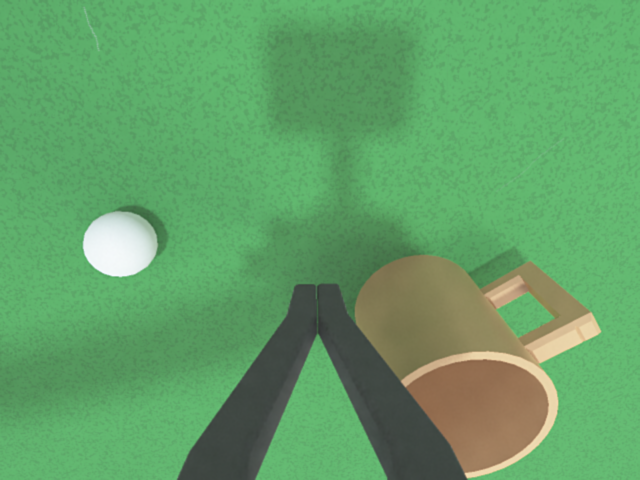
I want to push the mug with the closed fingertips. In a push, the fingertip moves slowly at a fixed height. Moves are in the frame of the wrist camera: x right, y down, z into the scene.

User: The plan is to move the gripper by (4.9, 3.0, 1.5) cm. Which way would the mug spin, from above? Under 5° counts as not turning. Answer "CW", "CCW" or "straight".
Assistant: straight
